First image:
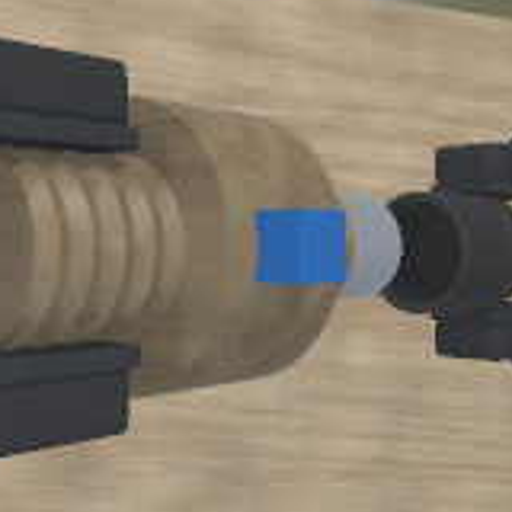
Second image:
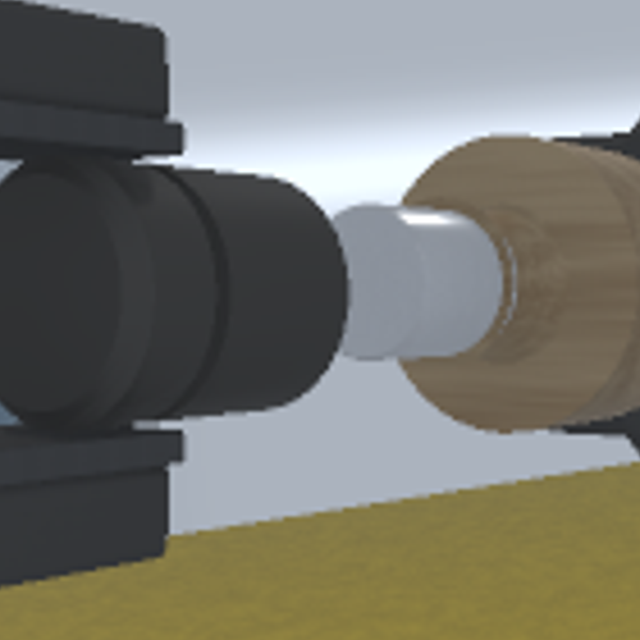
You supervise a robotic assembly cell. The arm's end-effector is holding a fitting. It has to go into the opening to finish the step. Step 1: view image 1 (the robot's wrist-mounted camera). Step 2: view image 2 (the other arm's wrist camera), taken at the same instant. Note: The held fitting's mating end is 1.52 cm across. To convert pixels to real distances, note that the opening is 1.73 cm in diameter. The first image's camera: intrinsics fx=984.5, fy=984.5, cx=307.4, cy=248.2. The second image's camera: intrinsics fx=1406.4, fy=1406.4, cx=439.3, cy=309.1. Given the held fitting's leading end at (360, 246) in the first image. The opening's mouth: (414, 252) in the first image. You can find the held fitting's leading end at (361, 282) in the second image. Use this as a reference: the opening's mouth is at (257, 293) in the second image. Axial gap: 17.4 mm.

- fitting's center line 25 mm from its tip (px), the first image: (245, 246)
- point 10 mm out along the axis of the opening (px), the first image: (379, 253)
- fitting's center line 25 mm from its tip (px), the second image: (494, 283)
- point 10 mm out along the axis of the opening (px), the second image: (329, 293)
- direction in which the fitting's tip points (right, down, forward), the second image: [-0.54, 0.01, -0.84]
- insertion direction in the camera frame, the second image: [-0.54, 0.01, -0.84]
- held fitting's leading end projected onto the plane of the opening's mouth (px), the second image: (241, 280)
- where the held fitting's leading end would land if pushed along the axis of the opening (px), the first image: (423, 246)
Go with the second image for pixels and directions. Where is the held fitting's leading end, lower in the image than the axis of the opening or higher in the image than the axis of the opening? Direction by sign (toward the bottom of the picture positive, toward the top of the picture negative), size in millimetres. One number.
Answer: -1.0
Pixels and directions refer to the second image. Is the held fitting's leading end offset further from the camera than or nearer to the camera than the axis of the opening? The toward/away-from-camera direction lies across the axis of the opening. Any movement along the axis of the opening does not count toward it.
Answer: further
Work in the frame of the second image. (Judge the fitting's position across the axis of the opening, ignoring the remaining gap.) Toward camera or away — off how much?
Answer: 1.8 mm away from the camera.
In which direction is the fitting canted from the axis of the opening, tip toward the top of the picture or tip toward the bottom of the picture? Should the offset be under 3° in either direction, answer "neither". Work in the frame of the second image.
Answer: neither
